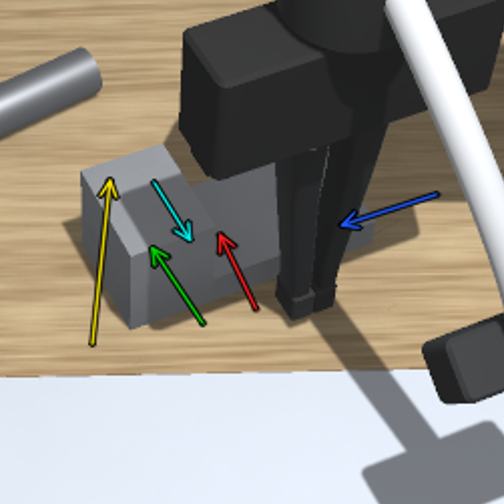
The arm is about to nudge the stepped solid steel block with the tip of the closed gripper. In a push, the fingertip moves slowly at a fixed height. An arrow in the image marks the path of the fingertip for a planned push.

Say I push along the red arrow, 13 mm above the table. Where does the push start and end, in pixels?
From (256, 309) to (220, 235)

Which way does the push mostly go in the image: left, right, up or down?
up

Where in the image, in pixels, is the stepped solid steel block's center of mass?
(193, 230)

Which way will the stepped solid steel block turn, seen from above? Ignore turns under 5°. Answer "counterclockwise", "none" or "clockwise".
counterclockwise
